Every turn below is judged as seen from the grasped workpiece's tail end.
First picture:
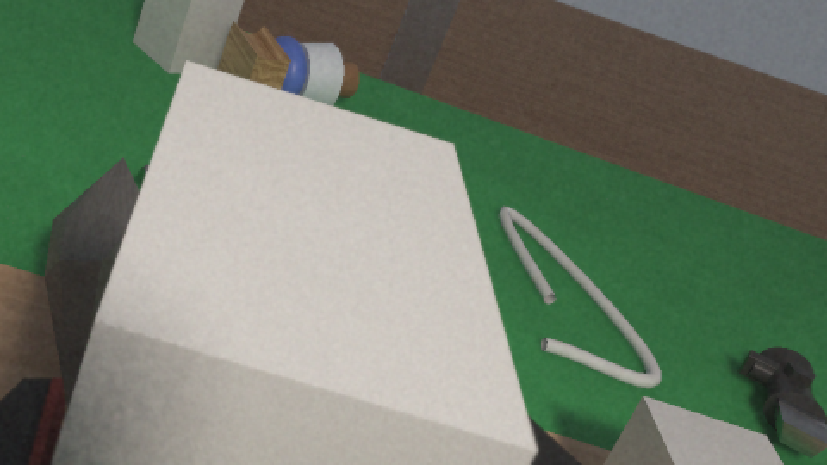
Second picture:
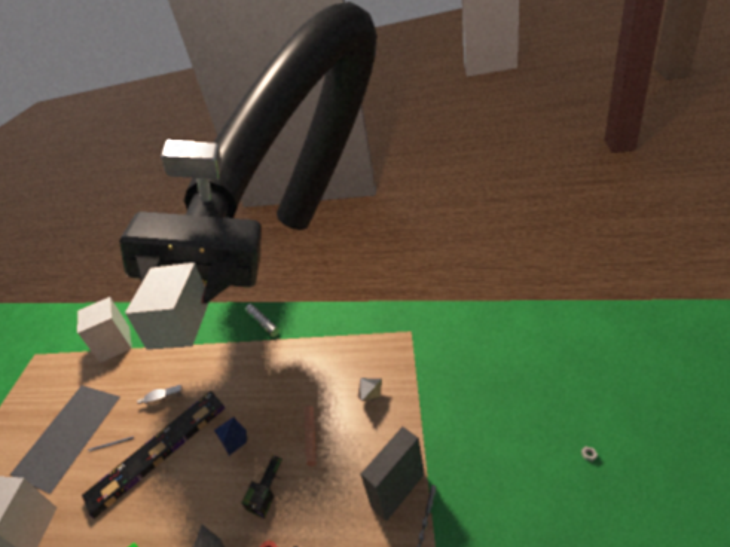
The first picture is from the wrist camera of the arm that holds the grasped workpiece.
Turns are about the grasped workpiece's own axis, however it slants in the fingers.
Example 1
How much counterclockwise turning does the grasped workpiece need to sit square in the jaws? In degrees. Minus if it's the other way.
17
